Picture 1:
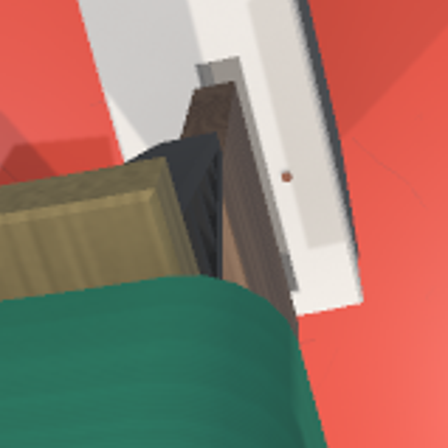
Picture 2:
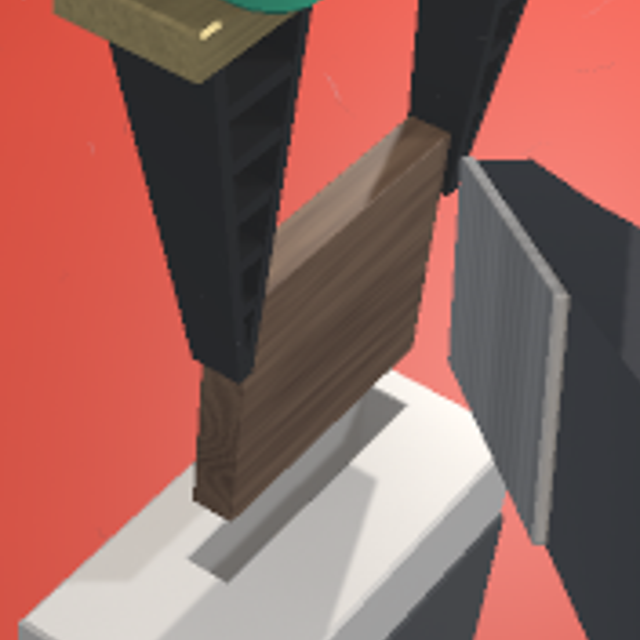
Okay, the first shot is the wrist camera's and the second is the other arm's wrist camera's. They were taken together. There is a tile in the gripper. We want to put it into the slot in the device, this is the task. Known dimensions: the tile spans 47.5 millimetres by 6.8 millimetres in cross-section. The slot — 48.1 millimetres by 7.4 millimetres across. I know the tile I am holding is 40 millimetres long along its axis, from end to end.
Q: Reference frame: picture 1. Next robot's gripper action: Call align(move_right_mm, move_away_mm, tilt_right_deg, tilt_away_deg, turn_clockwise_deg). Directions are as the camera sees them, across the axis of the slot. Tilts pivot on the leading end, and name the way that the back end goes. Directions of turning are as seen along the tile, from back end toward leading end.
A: align(-0.2, 0.0, 0, 0, 0)
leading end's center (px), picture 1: (248, 212)
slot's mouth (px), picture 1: (249, 184)
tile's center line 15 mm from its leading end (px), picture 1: (245, 255)
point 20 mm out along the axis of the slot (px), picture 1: (245, 234)
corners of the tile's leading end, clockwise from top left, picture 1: (193, 88), (234, 80), (298, 323), (261, 329)
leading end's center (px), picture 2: (307, 422)
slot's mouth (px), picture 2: (300, 478)
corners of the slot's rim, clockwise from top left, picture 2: (186, 557), (367, 384), (406, 404), (227, 582)
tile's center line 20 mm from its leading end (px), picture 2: (320, 321)
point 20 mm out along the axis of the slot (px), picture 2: (312, 383)
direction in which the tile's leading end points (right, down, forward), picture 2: [-0.05, 0.66, 0.75]
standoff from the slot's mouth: 12 mm
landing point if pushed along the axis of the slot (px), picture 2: (300, 477)
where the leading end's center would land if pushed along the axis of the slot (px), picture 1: (250, 184)
